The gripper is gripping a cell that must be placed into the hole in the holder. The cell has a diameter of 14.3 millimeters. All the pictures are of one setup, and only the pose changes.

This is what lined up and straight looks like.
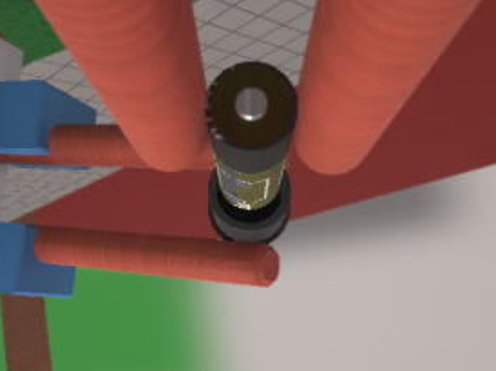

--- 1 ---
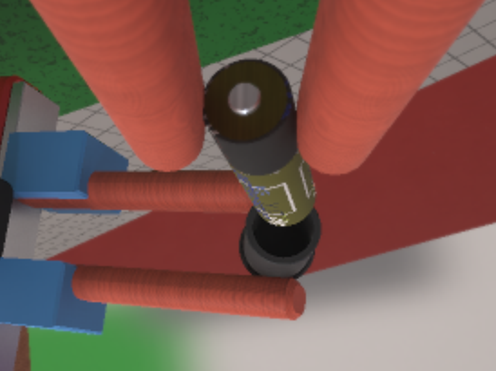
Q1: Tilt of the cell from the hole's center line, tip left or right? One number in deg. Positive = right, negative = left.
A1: +12
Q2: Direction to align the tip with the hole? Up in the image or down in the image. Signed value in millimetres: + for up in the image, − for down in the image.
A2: -0.1
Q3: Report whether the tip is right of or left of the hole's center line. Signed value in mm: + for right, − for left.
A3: -2.0
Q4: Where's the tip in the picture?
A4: (284, 196)
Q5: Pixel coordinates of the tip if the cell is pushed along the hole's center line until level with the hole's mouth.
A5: (276, 227)

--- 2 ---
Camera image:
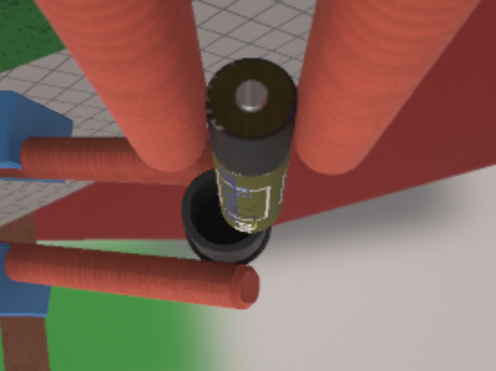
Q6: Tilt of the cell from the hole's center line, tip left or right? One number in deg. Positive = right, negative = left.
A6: 0
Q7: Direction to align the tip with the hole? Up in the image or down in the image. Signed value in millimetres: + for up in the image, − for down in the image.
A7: -0.7
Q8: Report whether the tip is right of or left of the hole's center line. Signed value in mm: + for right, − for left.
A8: +6.3
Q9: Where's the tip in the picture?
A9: (251, 203)
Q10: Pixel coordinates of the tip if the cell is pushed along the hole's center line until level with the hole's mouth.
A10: (251, 206)

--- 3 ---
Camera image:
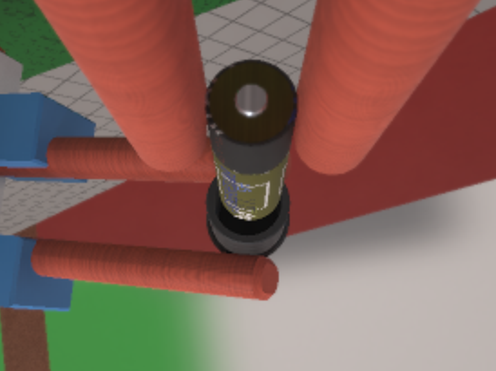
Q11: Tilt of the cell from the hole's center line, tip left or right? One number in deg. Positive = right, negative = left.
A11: 0
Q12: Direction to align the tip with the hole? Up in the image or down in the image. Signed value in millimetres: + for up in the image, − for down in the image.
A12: -0.4
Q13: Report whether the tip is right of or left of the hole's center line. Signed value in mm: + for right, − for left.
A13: +0.6
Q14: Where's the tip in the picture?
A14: (250, 190)
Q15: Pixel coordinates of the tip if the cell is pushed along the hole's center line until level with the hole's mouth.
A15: (250, 200)
